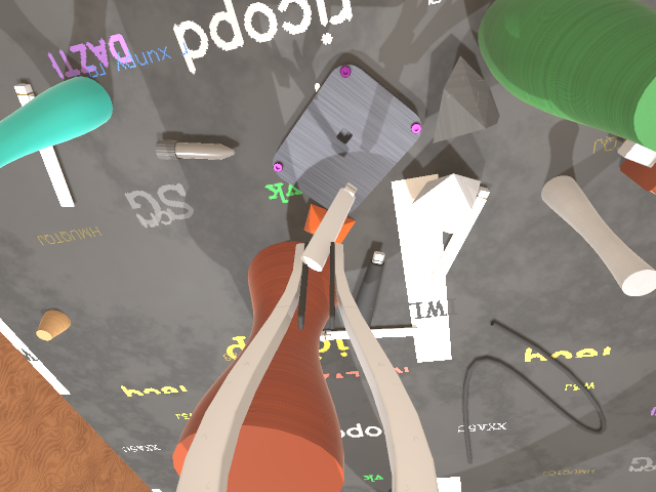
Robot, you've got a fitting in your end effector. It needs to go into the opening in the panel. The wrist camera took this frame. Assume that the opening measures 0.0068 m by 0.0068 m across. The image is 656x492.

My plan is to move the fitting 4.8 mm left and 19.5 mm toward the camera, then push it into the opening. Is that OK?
No. Swing the fitting's back end 10 degrees right and 5 degrees away from the camera, pivoting on its leading end. Turn it 5 degrees clockwise, as seen from its back end. Then make that move, and push it straight in.
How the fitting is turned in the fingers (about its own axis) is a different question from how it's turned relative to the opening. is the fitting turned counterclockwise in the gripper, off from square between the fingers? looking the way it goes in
no
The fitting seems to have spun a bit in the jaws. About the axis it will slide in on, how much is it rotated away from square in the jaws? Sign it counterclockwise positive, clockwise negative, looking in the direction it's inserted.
-32°
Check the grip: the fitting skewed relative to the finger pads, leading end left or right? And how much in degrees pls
13 degrees right
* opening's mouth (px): [344, 136]
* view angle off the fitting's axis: 23 degrees
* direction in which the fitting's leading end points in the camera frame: [0.23, -0.47, 0.85]
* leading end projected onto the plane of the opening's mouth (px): [350, 168]
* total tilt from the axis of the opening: 11 degrees
